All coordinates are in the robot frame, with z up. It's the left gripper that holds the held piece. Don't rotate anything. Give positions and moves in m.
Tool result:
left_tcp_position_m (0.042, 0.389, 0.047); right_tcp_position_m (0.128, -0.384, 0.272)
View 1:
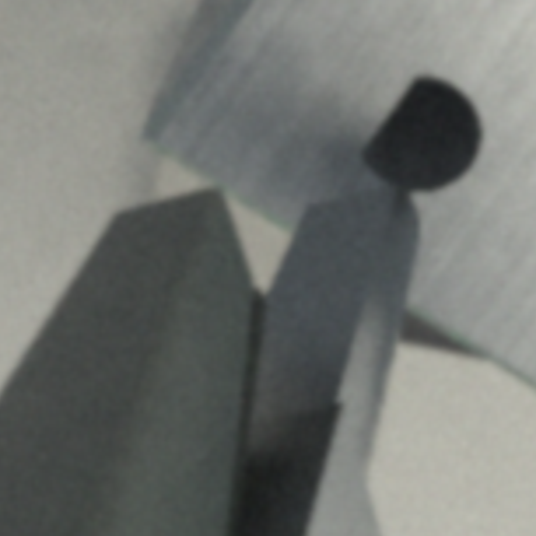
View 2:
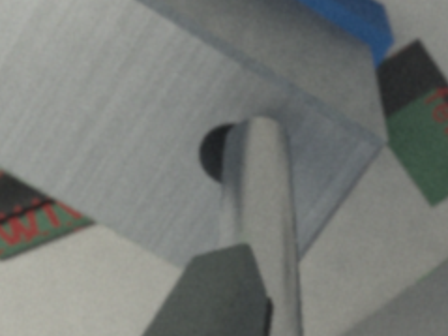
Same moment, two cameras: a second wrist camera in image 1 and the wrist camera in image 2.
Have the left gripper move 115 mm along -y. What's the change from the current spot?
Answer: (0.000, -0.115, 0.000)
